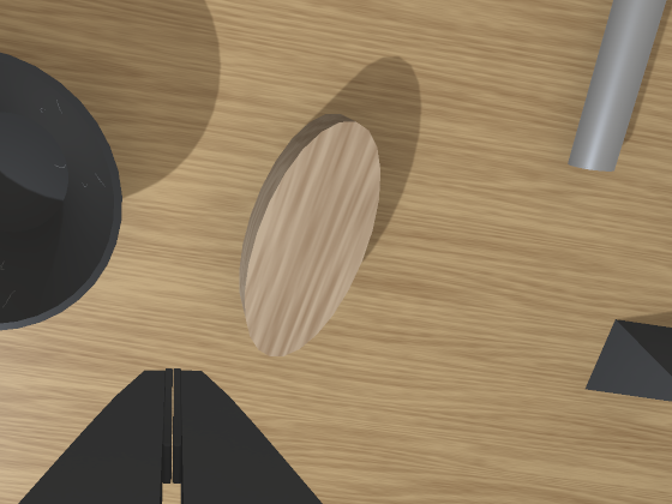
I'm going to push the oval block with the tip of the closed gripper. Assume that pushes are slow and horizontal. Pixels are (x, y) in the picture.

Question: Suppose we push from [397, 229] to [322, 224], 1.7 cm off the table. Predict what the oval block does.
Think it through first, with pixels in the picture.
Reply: In the picture, it goes mostly left.
The center of mass is at [304, 237].
The push's line passes above the center of mass.
Pushing left, above the center of mass, turns it counterclockwise.
Answer: It slides, and turns counterclockwise by about 20° (seen from above).
